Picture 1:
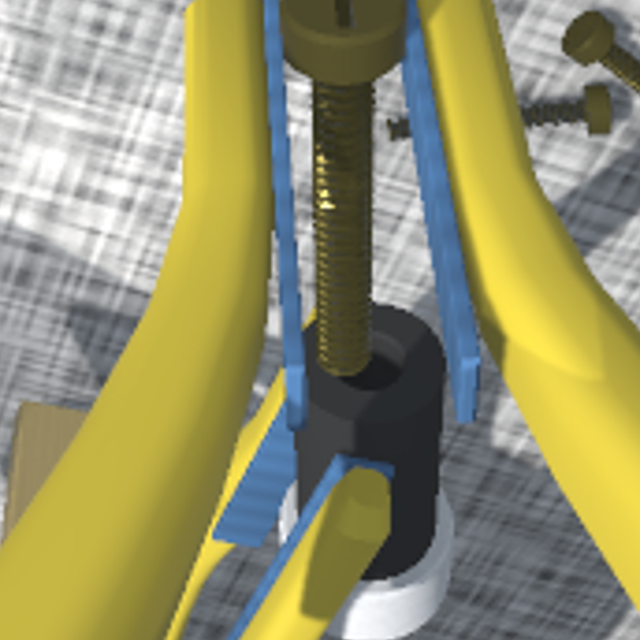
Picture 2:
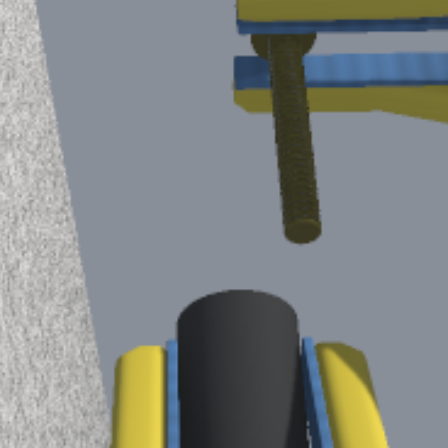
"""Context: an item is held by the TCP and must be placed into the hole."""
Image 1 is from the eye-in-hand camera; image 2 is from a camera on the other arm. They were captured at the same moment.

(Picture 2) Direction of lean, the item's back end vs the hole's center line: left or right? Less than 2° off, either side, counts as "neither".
neither
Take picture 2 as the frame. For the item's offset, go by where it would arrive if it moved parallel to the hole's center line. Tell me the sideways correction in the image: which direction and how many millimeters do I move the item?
Left, 7.3 mm
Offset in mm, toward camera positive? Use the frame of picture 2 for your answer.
1.8 mm
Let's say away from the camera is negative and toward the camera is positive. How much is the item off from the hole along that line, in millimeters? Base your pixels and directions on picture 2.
+1.8 mm
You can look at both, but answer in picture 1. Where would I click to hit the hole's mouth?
(368, 360)
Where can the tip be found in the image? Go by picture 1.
(343, 356)
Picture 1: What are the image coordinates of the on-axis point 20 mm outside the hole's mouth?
(371, 175)
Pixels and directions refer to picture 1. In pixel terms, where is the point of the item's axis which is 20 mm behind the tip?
(343, 150)
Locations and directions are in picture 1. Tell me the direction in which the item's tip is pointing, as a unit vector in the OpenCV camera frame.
[0.04, 0.78, 0.62]
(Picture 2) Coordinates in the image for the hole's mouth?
(237, 324)
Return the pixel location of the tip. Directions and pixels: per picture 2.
(302, 233)
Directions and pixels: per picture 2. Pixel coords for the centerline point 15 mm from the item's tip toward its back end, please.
(292, 125)
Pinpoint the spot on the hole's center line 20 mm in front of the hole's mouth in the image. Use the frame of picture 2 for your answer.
(228, 171)
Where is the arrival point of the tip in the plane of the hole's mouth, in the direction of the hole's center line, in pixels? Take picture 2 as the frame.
(310, 308)
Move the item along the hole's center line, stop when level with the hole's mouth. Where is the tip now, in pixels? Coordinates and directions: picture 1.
(343, 436)
